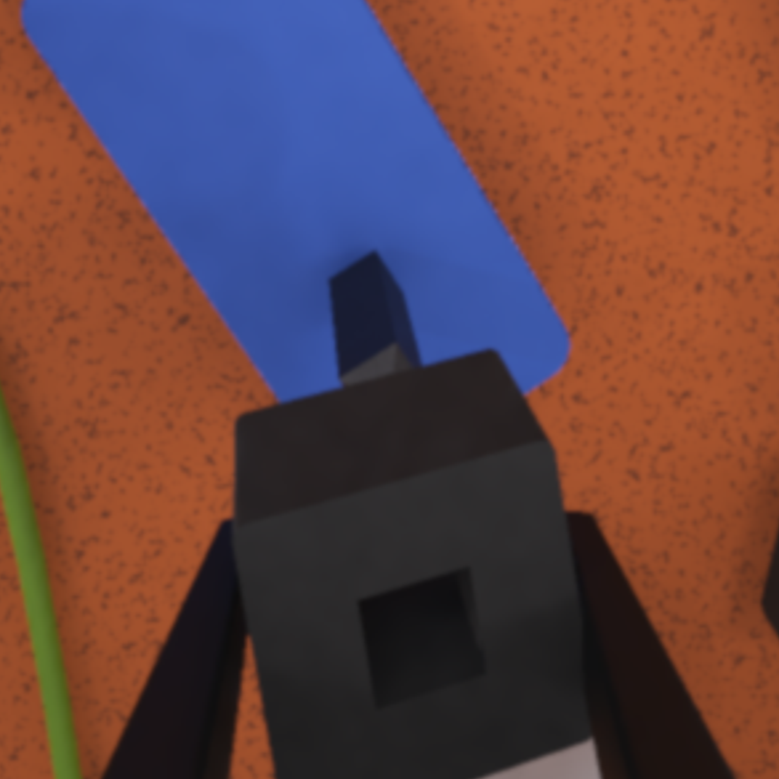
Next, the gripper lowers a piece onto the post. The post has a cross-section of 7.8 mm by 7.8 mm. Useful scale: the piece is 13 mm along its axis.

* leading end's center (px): (390, 507)
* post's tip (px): (386, 396)
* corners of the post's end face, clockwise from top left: (358, 391), (393, 369), (413, 400), (379, 422)
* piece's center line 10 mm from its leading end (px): (414, 603)
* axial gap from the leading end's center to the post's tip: 20 mm
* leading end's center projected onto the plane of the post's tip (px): (367, 362)
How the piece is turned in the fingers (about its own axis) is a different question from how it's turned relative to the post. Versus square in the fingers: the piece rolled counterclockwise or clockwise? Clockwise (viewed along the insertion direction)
counterclockwise
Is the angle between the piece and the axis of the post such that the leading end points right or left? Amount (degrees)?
3.9° left
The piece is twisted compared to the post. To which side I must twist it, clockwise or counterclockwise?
Counterclockwise
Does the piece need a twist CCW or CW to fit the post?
It needs a 22.2° twist CCW.
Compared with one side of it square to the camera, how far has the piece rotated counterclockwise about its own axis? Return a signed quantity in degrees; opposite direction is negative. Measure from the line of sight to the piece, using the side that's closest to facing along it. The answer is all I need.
-4.5
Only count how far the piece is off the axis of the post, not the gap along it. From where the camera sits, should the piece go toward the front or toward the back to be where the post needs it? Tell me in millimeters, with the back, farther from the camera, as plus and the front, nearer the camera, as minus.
+5 mm
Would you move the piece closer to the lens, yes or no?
No
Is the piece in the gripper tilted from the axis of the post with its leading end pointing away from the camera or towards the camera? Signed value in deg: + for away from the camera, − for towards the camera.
+3.4
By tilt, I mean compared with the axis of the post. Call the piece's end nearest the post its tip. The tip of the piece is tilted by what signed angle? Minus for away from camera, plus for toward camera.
-3.4°
